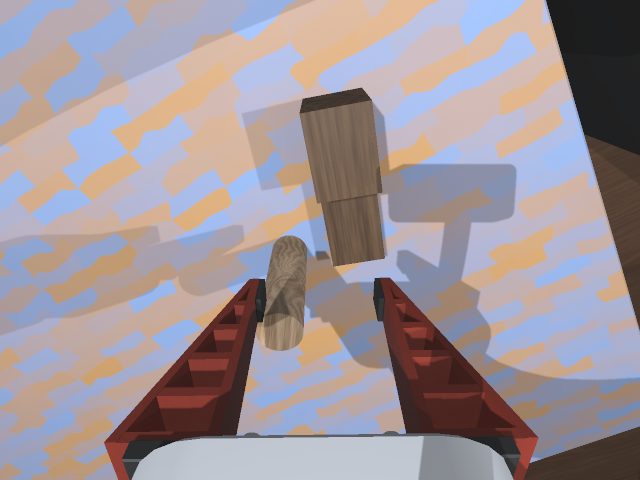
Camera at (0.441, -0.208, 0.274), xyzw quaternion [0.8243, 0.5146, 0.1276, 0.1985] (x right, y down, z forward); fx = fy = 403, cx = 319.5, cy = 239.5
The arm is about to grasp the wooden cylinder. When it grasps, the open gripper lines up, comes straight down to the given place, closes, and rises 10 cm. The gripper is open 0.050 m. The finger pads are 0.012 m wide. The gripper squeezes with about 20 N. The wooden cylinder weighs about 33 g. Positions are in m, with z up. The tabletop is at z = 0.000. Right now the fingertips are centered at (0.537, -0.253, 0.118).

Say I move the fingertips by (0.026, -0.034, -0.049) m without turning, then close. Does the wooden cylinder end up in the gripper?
Yes

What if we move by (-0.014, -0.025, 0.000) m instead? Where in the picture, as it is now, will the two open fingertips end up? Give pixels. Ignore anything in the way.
(203, 287) and (311, 286)

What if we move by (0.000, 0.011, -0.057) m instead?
(293, 227) and (378, 226)
